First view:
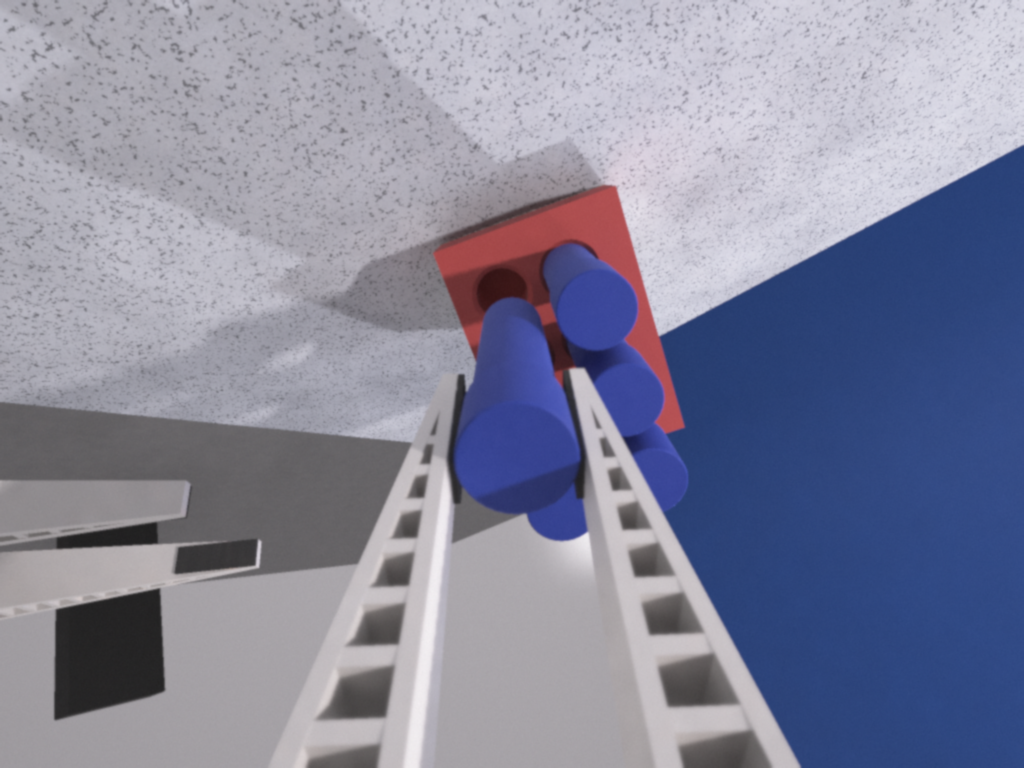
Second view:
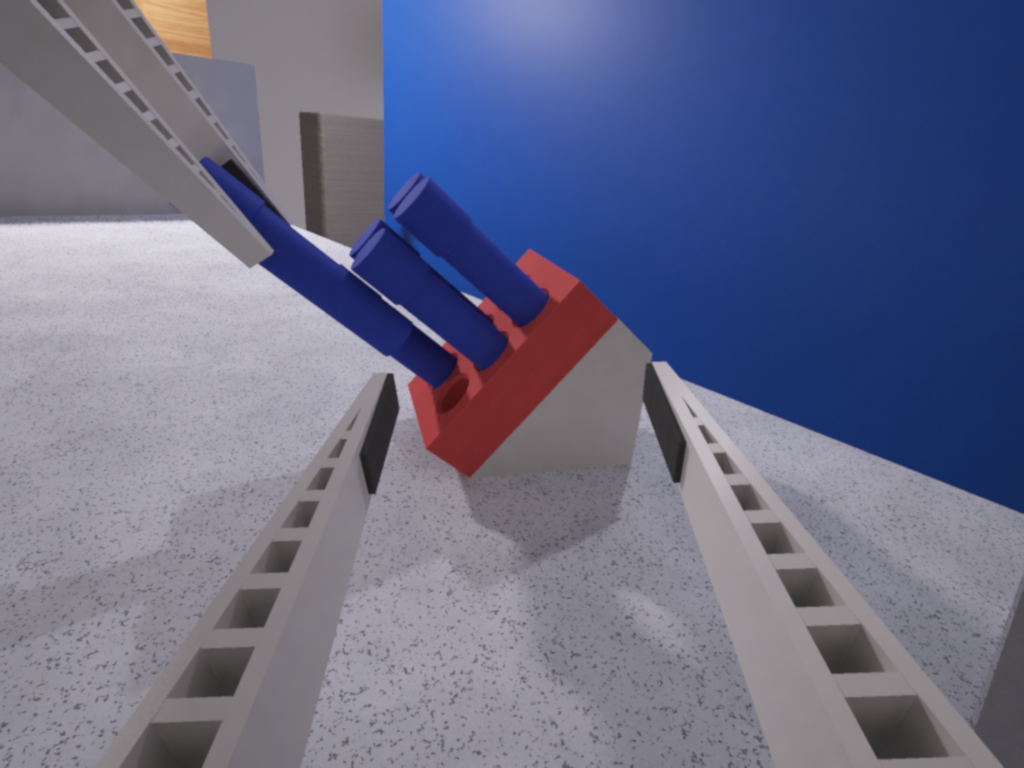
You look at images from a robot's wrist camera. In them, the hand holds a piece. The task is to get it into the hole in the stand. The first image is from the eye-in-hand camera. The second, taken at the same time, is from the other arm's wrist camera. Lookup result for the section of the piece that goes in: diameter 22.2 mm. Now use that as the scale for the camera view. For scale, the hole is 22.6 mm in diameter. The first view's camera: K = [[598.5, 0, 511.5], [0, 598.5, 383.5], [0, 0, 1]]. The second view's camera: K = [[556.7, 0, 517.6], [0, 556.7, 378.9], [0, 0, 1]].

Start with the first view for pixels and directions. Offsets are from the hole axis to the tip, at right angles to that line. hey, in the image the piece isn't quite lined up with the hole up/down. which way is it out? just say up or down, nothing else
down
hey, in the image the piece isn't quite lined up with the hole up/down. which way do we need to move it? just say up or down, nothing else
up
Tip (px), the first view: [512, 327]
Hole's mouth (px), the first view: [502, 294]
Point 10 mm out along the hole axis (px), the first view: [502, 299]
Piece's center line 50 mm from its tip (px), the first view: [513, 367]
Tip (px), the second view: [398, 338]
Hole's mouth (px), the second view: [452, 393]
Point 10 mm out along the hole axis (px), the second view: [438, 382]
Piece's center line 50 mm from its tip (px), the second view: [314, 275]
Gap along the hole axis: 41.4 mm
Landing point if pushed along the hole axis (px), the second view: [458, 384]
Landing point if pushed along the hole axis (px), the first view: [511, 304]
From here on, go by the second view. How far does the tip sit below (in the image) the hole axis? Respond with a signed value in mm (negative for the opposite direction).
-5.7
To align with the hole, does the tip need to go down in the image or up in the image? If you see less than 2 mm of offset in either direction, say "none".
Down
